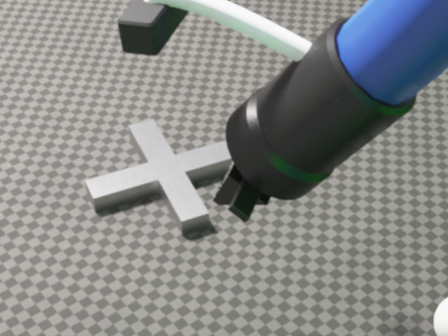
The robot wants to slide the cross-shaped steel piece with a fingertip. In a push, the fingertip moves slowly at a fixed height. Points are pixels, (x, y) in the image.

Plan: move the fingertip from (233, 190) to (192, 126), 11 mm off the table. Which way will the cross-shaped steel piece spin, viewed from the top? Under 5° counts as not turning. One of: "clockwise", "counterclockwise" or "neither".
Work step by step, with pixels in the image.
In the image, it goes mostly up.
The center of mass is at (167, 174).
The push's line passes right of the center of mass.
Pushing up, right of the center of mass, turns it counterclockwise.
Answer: counterclockwise
